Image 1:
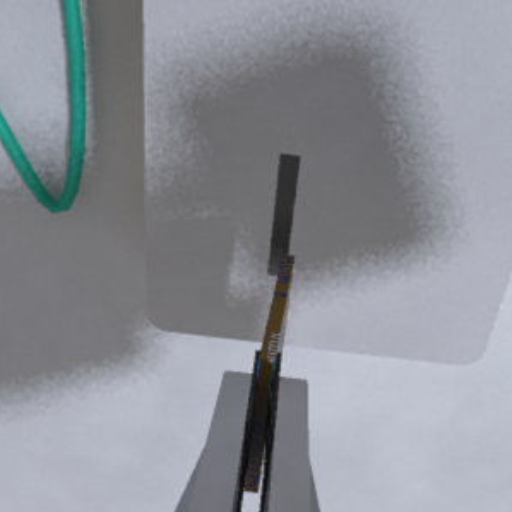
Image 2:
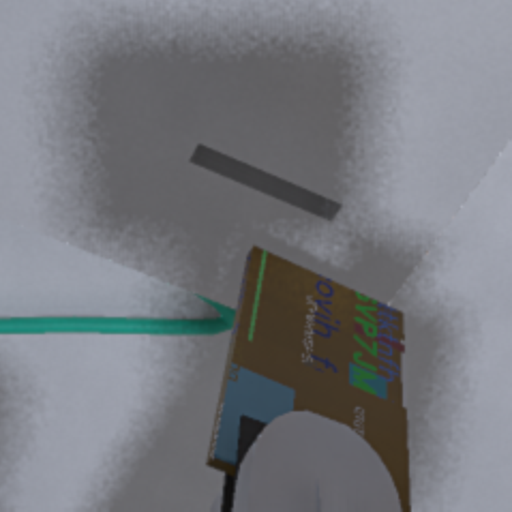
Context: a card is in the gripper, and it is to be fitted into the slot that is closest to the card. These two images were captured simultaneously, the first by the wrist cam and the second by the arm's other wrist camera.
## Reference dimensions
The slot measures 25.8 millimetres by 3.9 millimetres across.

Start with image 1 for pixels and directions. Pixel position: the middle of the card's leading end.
[281, 315]

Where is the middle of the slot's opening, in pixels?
[283, 218]

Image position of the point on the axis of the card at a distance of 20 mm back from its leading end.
[268, 380]

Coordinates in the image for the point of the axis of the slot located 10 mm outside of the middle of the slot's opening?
[280, 242]

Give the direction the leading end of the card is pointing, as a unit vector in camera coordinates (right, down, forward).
[0.08, -0.52, 0.85]

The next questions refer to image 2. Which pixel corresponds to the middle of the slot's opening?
[266, 183]

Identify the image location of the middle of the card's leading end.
[326, 282]

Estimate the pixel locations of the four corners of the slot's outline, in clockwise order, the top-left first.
[198, 143], [342, 204], [331, 221], [188, 161]

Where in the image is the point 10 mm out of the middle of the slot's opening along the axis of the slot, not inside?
[263, 224]

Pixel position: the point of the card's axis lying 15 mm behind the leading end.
[319, 370]

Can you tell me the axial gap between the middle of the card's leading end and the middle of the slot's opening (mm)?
19

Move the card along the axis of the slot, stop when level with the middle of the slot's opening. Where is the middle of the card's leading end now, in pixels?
[324, 198]

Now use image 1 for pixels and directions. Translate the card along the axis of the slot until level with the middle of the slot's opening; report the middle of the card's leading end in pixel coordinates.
[286, 262]

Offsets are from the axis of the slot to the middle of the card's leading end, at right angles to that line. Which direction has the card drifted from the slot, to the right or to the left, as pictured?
It has drifted to the right.

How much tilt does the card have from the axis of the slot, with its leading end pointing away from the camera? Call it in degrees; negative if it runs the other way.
3

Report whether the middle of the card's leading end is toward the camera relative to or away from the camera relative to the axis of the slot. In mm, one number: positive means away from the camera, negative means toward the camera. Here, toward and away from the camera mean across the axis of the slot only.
10

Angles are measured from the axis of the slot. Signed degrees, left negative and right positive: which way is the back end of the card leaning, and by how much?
-3°
